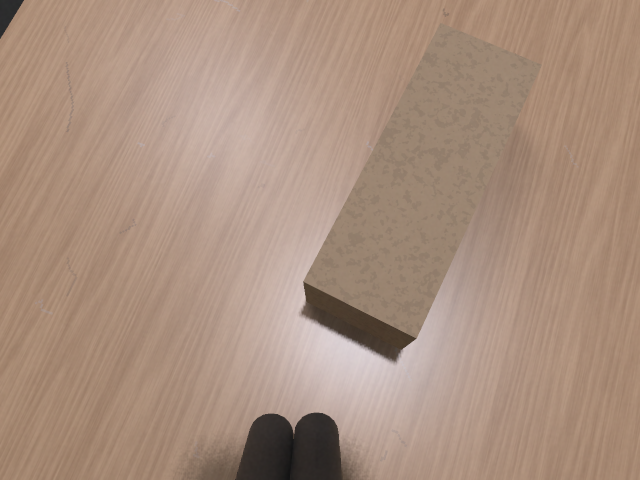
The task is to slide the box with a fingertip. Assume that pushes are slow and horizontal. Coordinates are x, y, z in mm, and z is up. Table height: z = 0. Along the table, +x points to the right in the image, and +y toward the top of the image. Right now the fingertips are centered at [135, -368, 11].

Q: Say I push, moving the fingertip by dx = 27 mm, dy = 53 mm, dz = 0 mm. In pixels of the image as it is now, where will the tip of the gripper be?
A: [378, 275]

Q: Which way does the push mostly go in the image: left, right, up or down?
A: up

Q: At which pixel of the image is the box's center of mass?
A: [420, 186]

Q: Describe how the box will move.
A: It slides along with almost no turn.

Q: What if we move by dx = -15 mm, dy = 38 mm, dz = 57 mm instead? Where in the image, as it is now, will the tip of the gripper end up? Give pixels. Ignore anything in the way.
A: [215, 282]

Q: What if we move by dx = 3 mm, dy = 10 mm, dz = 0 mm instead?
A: [306, 414]
